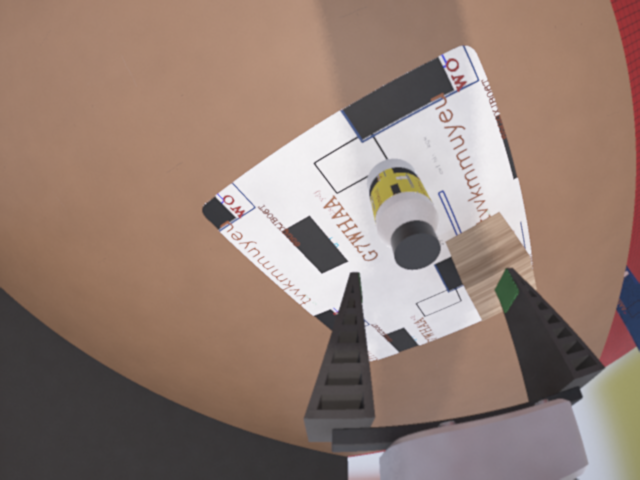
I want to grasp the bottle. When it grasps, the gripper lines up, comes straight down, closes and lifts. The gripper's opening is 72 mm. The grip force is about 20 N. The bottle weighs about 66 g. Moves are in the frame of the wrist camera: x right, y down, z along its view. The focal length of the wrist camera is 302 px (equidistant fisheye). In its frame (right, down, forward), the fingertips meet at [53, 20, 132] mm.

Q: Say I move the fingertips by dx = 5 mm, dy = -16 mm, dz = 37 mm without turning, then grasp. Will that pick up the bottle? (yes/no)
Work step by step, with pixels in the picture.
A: Open fingertips: [360, 247] and [474, 246]
Their height above the table: 77 mm
Way in: clear.
The fingers overlap it by 5 mm from their tips.
Width at the pads: 27 mm
Once gripped, the pads press on it head-on.
Weight: about 66 g
Center of mass: [402, 207], 0 mm horizontally from the middle of where it's gripped
The pads can hold that.
Answer: yes

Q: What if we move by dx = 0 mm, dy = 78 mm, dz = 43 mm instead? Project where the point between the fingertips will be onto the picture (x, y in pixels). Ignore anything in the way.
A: [401, 390]

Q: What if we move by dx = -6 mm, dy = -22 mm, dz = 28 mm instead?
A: [407, 235]
